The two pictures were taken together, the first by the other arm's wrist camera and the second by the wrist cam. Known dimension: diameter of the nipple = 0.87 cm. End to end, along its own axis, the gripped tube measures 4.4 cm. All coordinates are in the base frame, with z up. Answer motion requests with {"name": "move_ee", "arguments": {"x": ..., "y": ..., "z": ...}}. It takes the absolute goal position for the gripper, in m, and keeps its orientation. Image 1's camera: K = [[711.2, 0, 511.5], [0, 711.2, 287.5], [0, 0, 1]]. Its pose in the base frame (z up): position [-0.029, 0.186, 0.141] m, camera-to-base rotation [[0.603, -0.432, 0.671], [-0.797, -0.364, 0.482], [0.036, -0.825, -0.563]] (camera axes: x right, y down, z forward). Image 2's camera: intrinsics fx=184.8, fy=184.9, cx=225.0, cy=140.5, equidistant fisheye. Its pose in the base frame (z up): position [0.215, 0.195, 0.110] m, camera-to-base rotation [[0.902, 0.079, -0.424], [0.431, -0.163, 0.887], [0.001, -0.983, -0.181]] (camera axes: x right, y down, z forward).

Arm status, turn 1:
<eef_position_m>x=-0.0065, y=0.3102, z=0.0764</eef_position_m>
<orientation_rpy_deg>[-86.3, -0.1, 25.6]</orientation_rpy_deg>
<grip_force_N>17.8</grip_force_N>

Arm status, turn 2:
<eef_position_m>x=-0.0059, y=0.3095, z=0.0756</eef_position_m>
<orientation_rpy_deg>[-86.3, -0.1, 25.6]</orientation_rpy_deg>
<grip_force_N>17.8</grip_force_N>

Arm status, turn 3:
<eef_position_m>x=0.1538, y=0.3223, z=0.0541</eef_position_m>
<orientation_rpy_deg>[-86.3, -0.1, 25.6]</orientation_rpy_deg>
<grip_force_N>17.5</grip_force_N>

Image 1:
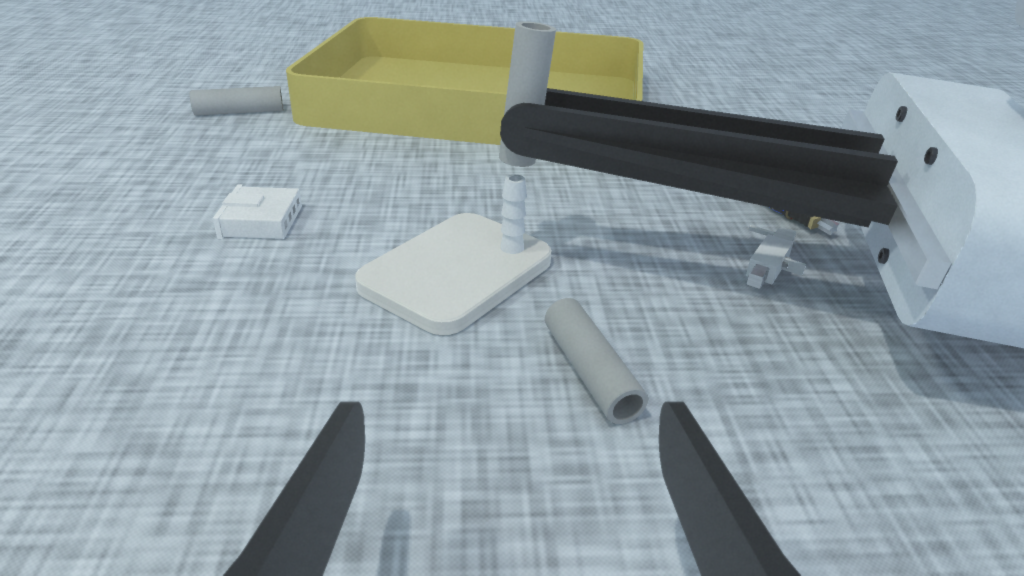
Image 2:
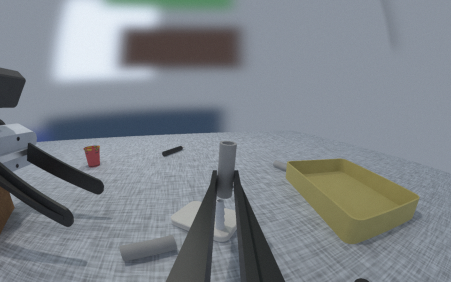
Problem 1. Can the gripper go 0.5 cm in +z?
{"name": "move_ee", "arguments": {"x": 0.1538, "y": 0.3223, "z": 0.0591}}
